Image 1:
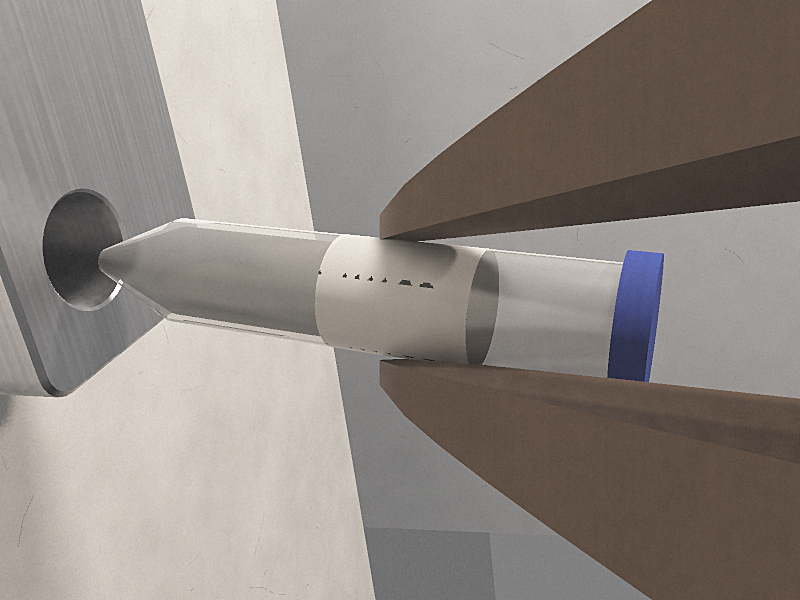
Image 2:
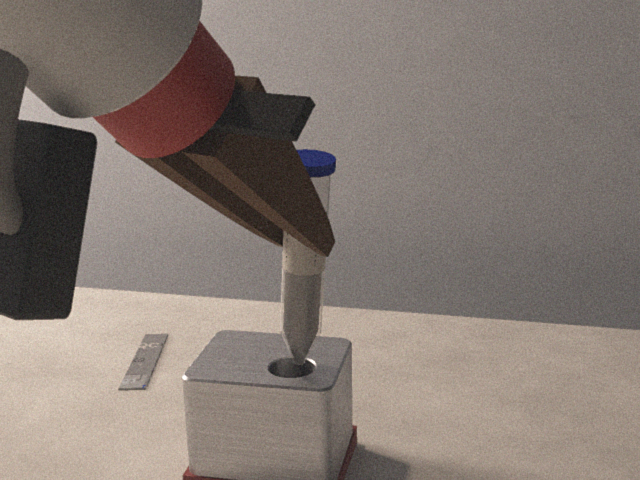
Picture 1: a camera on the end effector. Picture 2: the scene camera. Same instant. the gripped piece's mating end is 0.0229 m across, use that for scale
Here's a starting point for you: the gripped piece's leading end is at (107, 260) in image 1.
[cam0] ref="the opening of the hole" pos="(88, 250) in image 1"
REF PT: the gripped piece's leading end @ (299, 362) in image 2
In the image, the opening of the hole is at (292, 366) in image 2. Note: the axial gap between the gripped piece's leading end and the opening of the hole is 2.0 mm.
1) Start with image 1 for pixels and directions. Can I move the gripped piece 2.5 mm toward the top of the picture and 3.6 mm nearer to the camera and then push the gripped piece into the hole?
Not yet. Tilt the gripped piece's tail end 7° toward the top of the picture and 3° further from the camera, pivoting on its leading end. Then make that move, and push it straight in.
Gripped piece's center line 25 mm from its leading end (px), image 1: (198, 272)
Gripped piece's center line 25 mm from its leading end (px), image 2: (301, 323)
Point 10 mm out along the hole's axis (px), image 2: (291, 350)
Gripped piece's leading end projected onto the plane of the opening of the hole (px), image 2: (299, 365)
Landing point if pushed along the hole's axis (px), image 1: (99, 260)
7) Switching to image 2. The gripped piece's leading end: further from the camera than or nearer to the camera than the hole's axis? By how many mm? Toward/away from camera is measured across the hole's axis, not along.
1.5 mm further
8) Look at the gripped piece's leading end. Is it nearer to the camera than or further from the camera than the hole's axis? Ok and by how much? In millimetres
1.5 mm further
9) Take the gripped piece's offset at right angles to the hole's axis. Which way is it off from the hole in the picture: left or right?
Right
